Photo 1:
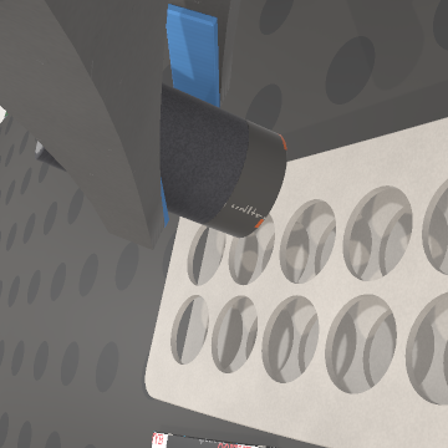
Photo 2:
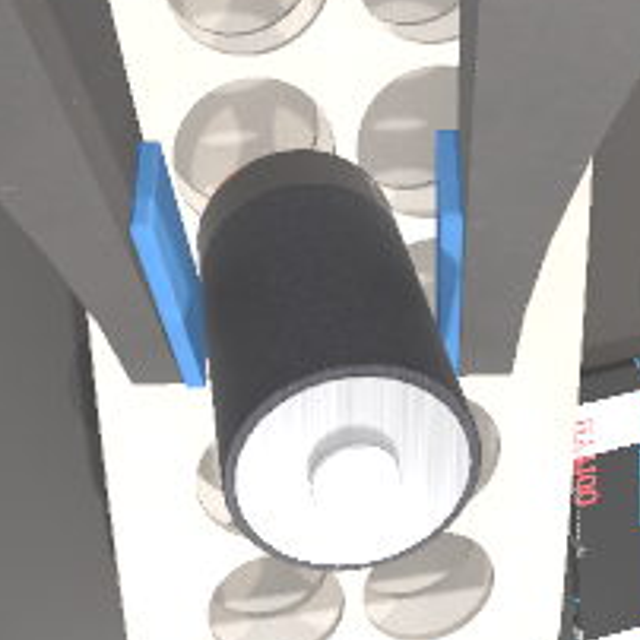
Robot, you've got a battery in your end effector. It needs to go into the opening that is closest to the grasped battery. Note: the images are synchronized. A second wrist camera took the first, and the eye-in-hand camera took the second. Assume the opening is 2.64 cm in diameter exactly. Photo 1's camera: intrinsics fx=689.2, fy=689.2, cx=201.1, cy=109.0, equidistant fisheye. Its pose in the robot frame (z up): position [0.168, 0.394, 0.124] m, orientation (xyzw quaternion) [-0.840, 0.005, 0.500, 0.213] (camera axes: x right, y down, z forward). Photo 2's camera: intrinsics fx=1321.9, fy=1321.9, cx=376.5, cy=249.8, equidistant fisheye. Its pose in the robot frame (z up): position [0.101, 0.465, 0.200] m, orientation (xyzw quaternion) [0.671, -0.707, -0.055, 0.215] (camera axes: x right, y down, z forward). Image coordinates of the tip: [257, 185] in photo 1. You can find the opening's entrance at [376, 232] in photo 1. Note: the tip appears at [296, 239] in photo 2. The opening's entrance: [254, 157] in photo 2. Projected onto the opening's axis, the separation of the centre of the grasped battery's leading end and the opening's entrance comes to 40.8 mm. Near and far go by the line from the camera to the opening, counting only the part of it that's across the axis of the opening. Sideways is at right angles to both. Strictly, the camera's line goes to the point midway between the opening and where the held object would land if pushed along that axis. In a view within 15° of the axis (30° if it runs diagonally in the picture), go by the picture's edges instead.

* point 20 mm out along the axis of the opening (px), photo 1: [320, 212]
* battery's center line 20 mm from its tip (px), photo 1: [181, 154]
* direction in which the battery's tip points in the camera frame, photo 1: [0.88, 0.38, 0.29]
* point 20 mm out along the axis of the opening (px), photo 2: [274, 198]
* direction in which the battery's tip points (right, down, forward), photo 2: [-0.16, -0.47, 0.87]
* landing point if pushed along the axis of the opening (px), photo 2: [251, 147]
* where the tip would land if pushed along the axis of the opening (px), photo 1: [380, 231]

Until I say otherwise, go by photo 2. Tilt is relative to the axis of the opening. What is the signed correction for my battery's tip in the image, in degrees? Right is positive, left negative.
-6°

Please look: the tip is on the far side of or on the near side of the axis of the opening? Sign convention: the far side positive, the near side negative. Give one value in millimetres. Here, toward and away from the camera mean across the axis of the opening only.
-2

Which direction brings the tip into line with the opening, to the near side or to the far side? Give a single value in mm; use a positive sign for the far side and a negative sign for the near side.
2

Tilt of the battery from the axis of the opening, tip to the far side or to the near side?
near side

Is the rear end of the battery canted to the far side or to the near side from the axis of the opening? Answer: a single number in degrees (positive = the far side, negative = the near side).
5

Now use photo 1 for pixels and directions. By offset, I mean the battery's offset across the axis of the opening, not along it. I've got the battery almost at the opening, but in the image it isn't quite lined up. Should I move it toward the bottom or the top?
bottom

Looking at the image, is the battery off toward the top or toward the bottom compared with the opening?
It's off toward the top of the image.

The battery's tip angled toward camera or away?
toward

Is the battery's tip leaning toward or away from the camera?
It's leaning toward the camera.
